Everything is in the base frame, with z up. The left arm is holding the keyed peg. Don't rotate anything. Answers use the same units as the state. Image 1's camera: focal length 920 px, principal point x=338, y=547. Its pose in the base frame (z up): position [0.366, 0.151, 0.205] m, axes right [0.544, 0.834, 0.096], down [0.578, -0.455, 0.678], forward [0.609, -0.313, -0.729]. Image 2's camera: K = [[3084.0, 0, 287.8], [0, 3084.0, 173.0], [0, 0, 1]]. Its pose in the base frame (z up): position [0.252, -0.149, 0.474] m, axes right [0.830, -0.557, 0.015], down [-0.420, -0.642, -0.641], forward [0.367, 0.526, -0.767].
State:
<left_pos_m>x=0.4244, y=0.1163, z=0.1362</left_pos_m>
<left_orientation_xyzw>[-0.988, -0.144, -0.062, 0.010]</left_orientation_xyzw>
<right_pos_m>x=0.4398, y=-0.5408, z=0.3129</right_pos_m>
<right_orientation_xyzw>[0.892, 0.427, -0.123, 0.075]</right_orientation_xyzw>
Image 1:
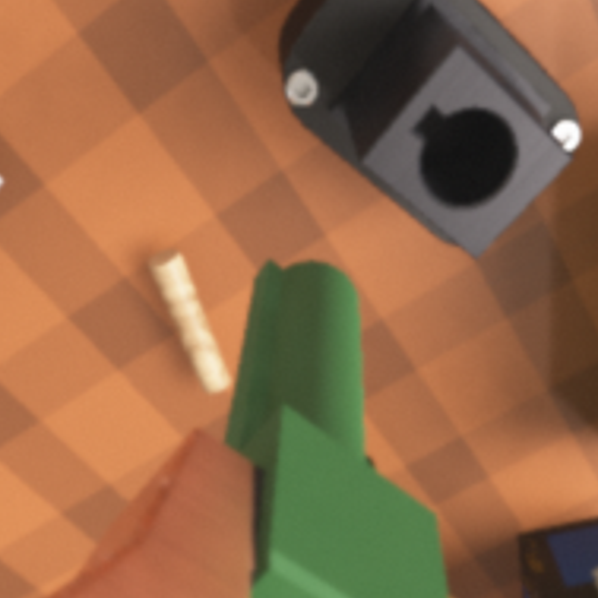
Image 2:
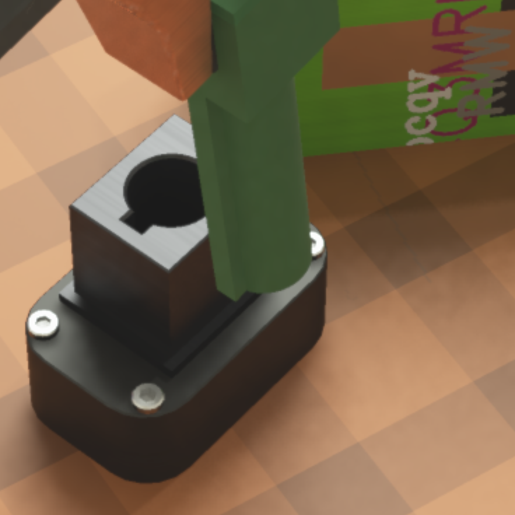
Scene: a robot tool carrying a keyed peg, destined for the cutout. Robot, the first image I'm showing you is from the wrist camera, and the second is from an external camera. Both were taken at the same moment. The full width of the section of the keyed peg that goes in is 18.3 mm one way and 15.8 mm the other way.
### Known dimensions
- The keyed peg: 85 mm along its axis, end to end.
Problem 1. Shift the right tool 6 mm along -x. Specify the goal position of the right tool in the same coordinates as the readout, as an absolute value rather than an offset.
x=0.4338, y=-0.5408, z=0.3129
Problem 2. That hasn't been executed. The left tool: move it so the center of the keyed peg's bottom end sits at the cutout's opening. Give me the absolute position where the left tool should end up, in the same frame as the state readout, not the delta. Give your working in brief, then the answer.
Now at x=0.4244, y=0.1163, z=0.1362
Move by x=0.0016, y=0.0325, z=-0.0172
x: 0.4244 + 0.0016 = 0.4260
y: 0.1163 + 0.0325 = 0.1488
z: 0.1362 - 0.0172 = 0.1190
Answer: x=0.4260, y=0.1488, z=0.1190
